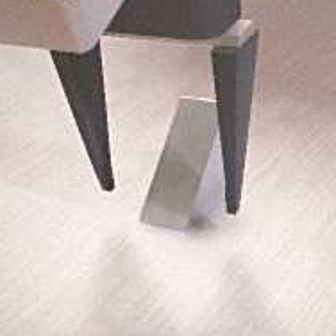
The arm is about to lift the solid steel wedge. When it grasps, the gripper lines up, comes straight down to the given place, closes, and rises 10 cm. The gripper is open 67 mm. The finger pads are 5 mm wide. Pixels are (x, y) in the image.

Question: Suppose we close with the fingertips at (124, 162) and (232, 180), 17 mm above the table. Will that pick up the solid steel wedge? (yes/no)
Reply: yes
